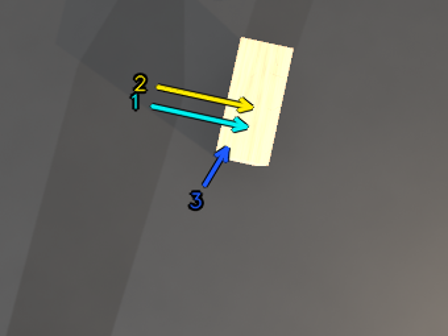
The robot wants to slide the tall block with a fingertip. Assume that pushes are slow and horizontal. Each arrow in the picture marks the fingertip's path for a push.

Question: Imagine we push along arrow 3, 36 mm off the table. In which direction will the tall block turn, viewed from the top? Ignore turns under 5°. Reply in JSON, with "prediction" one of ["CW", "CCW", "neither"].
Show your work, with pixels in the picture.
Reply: The push goes from (204, 185) to (226, 148).
In the picture, it goes mostly up.
The center of mass is at (249, 108).
The push's line passes through the center of mass.
Pushing up, through the center of mass, slides it with almost no turn.
Answer: {"prediction": "neither"}
